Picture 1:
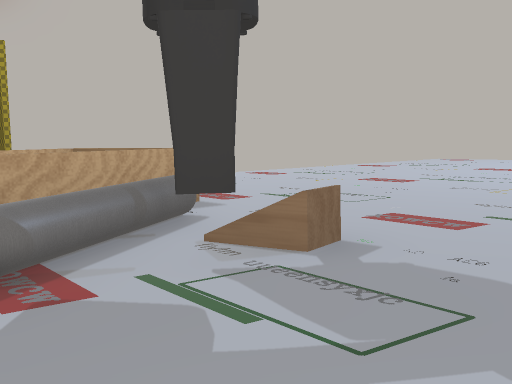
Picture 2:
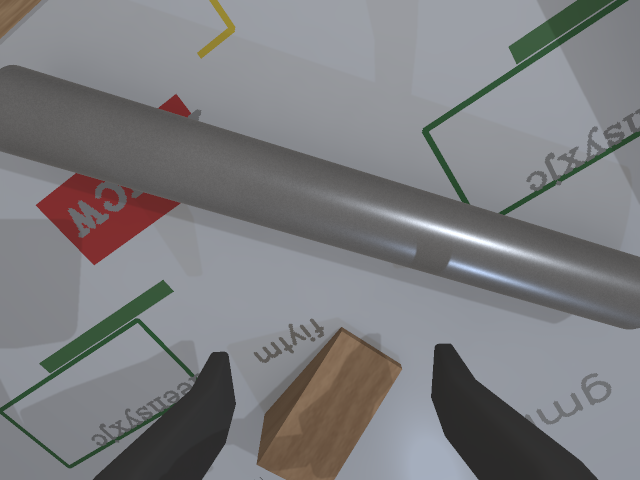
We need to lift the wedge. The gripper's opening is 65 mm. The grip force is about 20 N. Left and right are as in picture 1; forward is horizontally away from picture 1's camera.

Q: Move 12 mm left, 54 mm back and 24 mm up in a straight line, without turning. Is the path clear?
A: Yes
